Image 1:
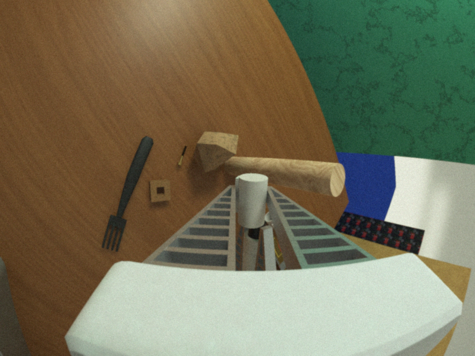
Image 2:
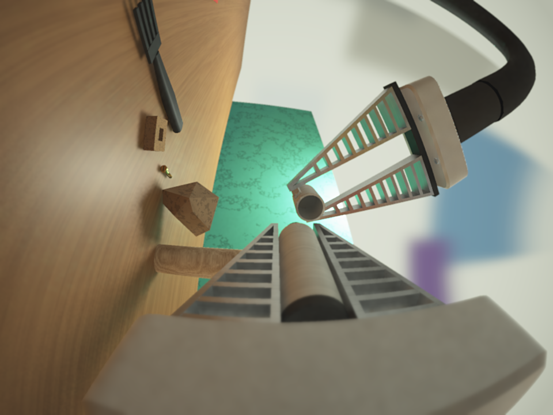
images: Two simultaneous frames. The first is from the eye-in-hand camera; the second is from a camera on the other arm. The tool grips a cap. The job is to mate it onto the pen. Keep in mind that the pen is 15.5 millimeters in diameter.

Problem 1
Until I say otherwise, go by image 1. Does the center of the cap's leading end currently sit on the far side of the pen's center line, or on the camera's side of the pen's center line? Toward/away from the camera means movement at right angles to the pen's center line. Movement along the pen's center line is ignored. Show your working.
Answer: Image 1: leading end at [251, 221], pen at [258, 213]
Image 2: leading end at [310, 207], pen at [294, 228]
Let g be the gap along the axis, d the offset away from image 1's camera, and s the offset to the right in image 1
s ≈ -5.4 mm
In image 1 it looks -6.9 mm out along the axis: 0.9 g + 0.44 d + 0.01 s = -6.9
In image 2 it looks 12.7 mm across the axis (right is positive): -0.92 d + 0.39 s = 12.7
Solving: g = 0.3 mm, d = -16.1 mm
=> Camera's side
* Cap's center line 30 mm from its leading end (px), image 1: [253, 183]
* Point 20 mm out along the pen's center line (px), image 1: [260, 189]
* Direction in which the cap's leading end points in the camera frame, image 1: [-0.03, 0.96, 0.29]
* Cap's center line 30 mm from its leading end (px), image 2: [305, 197]
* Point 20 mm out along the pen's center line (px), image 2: [292, 218]
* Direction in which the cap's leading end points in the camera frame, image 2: [0.00, 0.26, -0.97]
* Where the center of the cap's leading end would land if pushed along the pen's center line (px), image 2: [310, 207]
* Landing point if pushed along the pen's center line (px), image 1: [251, 222]

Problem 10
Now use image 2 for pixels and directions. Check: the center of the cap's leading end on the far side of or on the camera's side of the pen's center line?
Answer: Camera's side

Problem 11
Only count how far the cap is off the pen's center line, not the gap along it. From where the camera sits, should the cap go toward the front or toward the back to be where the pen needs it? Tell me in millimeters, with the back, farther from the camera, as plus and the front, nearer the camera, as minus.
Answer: +9.5 mm

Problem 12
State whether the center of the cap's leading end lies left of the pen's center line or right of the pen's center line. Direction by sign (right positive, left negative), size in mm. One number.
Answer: 14.0

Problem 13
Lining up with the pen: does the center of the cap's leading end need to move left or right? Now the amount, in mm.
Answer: Left, 14.0 mm
